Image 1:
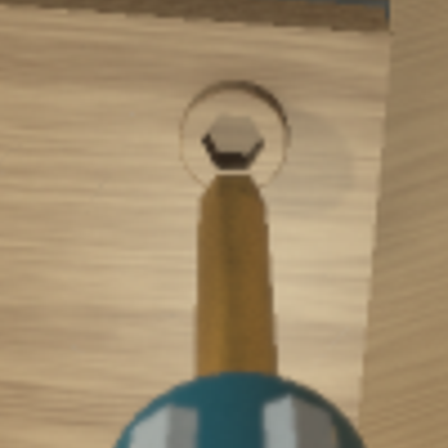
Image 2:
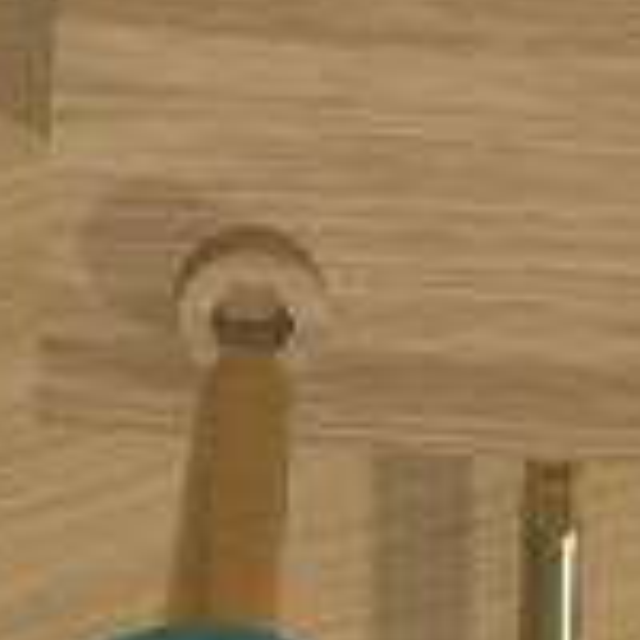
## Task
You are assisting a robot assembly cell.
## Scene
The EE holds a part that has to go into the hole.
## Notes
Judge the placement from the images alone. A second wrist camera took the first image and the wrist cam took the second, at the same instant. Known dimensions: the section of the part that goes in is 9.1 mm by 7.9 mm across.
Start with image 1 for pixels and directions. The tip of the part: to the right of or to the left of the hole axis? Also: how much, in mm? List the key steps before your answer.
Tip at [232, 200], hole at [233, 142]
Gap along the axis ≈ 22.6 mm
Pushed straight in, it lands at [236, 161]
Its miss has a component of 3.1 px to the right
Scale that way ≈ 6.8 px/mm
Offset = 3.1 / 6.8 = 0.5 mm
Answer: right, 0.5 mm

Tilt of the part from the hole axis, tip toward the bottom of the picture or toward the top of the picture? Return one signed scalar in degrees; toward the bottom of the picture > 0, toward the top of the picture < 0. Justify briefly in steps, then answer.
Tip at [232, 200]
50 mm back along its center line: [235, 349]
If it were straight, that would be at [219, 316]
The difference has a component of 33.1 px toward the bottom of the picture
At about 8.56 px/mm, that's 33.1 / 8.56 = 3.9 mm
Its rear end leans asin(3.9 / 50) = 4° that way, so its tip points toward the top of the picture
Answer: -4

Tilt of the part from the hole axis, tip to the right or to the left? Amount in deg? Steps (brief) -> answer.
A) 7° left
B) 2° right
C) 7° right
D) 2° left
Tip at [232, 200]
50 mm back along its center line: [235, 349]
If it were straight, that would be at [219, 316]
The difference has a component of 15.9 px to the right
At about 9.05 px/mm, that's 15.9 / 9.05 = 1.8 mm
Its rear end leans asin(1.8 / 50) = 2° that way, so its tip points to the left
Answer: D
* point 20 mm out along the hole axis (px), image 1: [229, 176]
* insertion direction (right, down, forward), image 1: [-0.04, -0.25, 0.97]
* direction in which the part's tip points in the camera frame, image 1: [-0.08, -0.33, 0.94]
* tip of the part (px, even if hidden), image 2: [246, 384]
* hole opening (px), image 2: [251, 323]
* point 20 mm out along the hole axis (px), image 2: [251, 400]
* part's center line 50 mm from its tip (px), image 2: [224, 593]
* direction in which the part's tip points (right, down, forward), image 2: [0.00, -0.29, 0.96]
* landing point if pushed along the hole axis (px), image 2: [246, 298]
